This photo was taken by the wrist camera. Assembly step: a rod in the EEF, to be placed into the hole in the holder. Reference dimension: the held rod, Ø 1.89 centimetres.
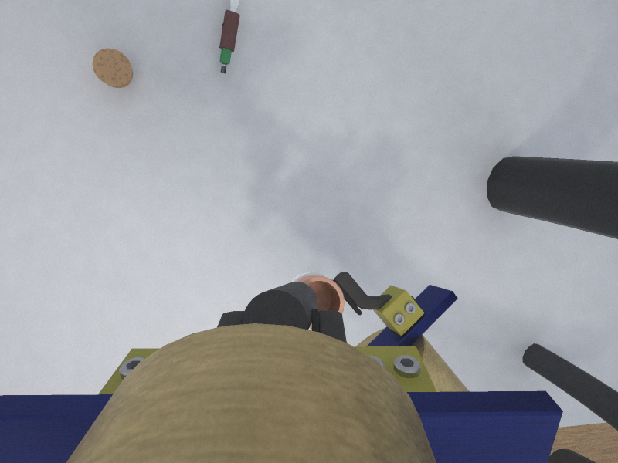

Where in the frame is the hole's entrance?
(318, 302)
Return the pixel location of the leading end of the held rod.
(296, 303)
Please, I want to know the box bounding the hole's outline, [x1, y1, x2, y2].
[297, 280, 340, 324]
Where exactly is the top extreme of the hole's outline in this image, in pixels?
(318, 280)
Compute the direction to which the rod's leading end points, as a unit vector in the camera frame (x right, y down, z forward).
[0.08, 0.10, 0.99]
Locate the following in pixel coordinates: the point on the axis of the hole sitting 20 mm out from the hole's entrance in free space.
(325, 307)
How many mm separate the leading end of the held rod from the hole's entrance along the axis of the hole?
Unclear when looking along the axis: roughly 1 to 18 mm. A side view would help.
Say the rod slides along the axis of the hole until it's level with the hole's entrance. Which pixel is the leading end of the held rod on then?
(295, 302)
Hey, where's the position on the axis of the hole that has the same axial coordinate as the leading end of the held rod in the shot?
(320, 303)
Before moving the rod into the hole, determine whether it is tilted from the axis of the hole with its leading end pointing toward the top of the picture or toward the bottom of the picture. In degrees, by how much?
up, 1 degree
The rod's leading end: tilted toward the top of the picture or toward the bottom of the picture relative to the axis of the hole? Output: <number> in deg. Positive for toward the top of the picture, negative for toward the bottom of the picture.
1
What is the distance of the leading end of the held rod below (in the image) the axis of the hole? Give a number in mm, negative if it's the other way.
-0.2
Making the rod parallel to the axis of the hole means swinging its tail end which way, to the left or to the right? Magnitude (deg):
right, 10 degrees
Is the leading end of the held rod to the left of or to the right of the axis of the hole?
left
